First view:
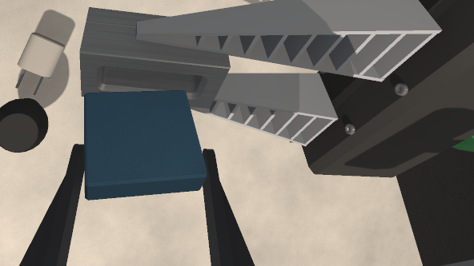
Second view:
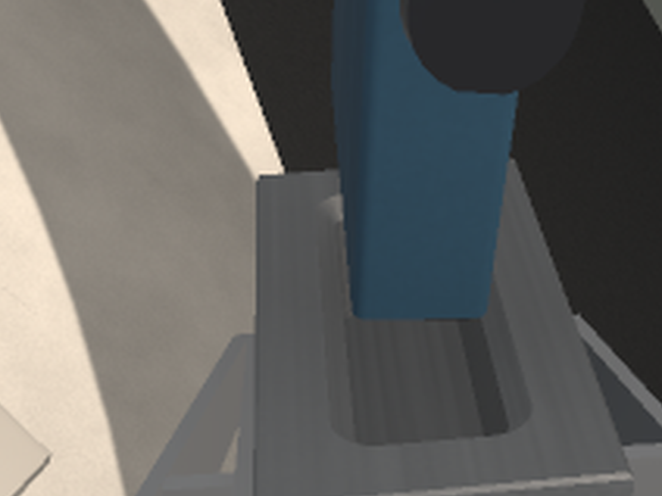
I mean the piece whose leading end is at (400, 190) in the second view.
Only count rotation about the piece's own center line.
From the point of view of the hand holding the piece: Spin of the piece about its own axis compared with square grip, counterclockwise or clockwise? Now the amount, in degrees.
clockwise, 6°
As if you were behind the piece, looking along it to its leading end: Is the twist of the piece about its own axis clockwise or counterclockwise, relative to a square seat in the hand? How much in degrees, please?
clockwise, 6°
